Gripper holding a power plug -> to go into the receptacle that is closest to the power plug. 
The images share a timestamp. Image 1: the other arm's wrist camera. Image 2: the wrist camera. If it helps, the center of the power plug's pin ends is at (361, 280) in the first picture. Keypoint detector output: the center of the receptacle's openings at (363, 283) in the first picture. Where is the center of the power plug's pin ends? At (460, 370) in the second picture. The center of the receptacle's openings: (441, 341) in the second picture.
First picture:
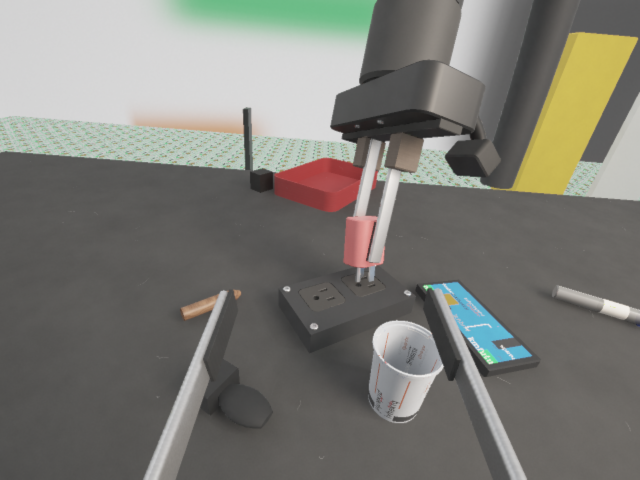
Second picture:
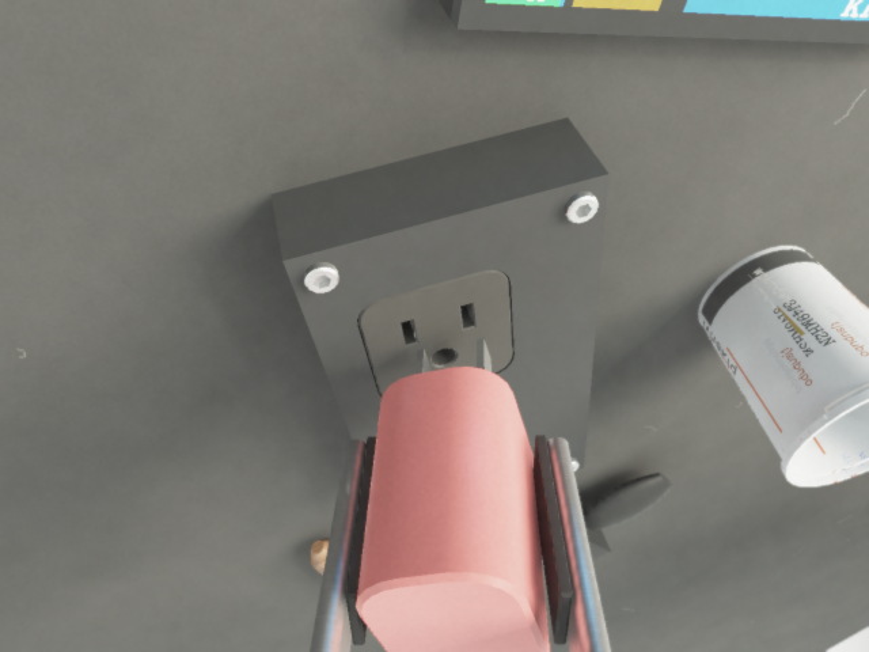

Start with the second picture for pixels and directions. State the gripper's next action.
Tilt the power plug's tail end 15° to the right and 10° away from the viewer, pivoting on its tip. Turn it 9° clockwise, as seen from its tail end. Shift the power plug 1.7 mm to the left and 4.4 mm toward the viewer. Then push it straight in.
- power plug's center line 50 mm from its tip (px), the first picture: (366, 226)
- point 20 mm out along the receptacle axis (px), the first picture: (366, 265)
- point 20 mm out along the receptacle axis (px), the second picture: (468, 415)
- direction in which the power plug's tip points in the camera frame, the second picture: [0.04, -0.67, 0.74]
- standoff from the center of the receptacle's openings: 5.8 mm
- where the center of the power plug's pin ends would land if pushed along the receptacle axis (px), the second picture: (453, 350)
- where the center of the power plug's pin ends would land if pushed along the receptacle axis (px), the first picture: (361, 285)
